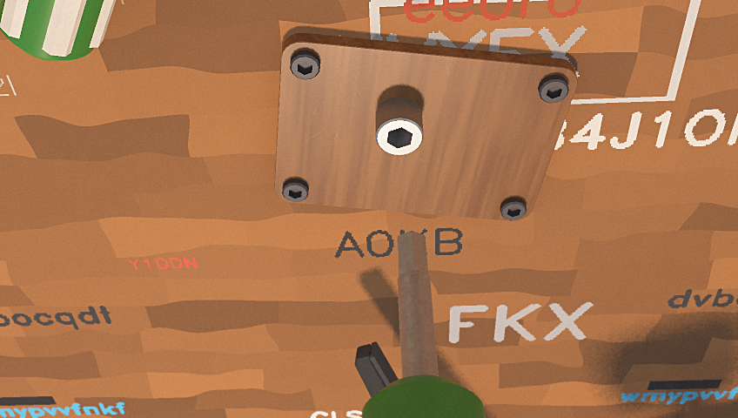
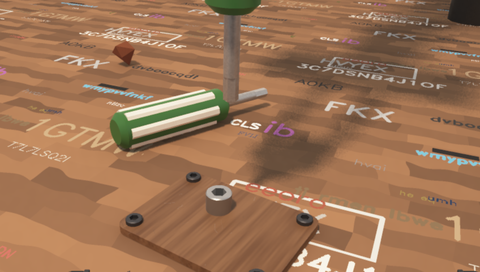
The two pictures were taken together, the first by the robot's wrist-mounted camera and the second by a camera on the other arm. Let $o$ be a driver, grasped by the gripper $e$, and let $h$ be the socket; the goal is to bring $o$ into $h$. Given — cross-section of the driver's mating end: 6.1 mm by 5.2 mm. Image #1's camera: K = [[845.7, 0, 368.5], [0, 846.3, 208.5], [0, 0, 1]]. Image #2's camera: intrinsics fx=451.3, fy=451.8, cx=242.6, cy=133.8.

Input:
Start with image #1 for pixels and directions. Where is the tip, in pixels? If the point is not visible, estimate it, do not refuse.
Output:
[411, 239]
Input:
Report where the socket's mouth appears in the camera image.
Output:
[399, 138]
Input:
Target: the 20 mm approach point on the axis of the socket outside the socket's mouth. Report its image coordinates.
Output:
[402, 198]
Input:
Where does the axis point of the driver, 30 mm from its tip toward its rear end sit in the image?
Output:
[420, 374]
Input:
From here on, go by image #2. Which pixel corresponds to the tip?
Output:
[230, 100]
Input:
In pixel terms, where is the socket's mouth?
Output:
[219, 191]
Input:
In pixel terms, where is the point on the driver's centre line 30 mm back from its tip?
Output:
[232, 23]
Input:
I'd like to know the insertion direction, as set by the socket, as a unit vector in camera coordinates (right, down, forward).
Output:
[-0.03, 0.89, 0.45]
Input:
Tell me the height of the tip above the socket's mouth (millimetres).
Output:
38.7 mm
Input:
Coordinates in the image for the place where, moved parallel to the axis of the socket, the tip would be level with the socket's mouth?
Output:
[228, 184]
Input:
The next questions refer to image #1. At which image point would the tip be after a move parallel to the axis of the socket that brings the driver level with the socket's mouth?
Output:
[404, 113]
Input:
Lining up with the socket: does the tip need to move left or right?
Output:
left
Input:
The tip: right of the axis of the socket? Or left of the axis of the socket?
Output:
right
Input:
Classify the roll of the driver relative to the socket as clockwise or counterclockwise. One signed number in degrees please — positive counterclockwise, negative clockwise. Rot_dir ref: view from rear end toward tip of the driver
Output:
6.7
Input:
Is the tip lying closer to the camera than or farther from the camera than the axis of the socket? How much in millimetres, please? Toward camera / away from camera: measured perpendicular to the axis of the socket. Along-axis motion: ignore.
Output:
closer, 7.1 mm
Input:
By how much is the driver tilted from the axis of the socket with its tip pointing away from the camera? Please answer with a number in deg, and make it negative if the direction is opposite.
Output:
-1.8
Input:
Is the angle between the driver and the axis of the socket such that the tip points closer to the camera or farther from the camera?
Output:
closer
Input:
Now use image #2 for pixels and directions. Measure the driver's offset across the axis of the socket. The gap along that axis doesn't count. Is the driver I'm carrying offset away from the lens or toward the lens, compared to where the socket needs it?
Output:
It's offset away from the lens.
